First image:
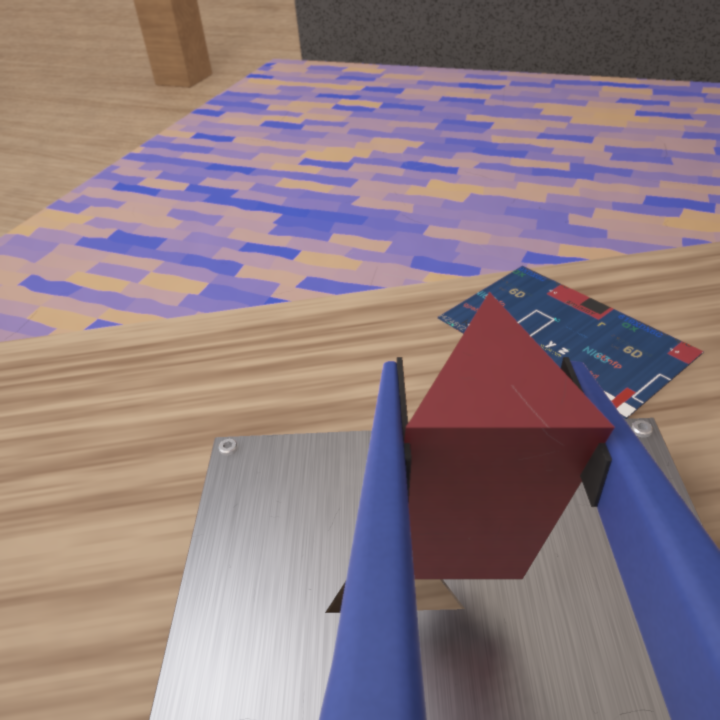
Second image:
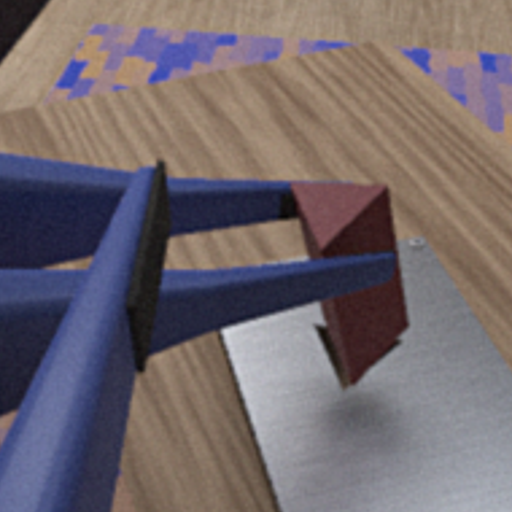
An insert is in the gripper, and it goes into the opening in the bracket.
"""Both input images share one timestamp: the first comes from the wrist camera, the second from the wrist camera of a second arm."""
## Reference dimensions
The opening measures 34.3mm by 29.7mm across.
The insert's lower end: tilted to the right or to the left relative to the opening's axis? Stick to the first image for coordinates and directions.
left

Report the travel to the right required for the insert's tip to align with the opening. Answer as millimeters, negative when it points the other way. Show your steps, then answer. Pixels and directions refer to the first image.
Lower end at [452, 542], opening at [393, 574]
Gap along the axis ≈ 18.3 mm
Pushed straight in, it lands at [451, 585]
Its miss has a component of 57.8 px to the right
Scale that way ≈ 3.98 px/mm
Offset = 57.8 / 3.98 = 14.5 mm
Answer: -14.5

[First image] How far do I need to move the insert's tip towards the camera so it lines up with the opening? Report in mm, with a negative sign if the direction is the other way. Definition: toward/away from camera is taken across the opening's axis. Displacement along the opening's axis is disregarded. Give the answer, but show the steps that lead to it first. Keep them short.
The first image: lower end at [452, 542], opening at [393, 574]
The second image: lower end at [361, 343], opening at [353, 350]
Let g be the gap along the axis, d the offset away from the first image's camera, and s the offset to the right in the first image
s ≈ 14.5 mm
In the first image it looks 6.3 mm out along the axis: 0.53 g + 0.85 d - 0.07 s = 6.3
In the second image it looks 2.6 mm across the axis (right is positive): 0.93 d + 0.36 s = 2.6
Solving: g = 18.3 mm, d = -2.8 mm
Answer: -2.8

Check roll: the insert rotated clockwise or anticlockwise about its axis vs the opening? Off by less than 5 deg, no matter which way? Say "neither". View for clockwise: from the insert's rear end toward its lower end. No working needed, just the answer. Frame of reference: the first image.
neither

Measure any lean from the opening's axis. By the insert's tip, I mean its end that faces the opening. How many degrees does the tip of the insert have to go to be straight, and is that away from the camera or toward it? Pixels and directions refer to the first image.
13°, toward the camera
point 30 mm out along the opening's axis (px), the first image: [387, 501]
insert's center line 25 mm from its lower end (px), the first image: [466, 496]
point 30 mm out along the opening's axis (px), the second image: [359, 288]
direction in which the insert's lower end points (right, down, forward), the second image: [0.16, 0.73, 0.67]
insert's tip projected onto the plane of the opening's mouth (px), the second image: [358, 381]
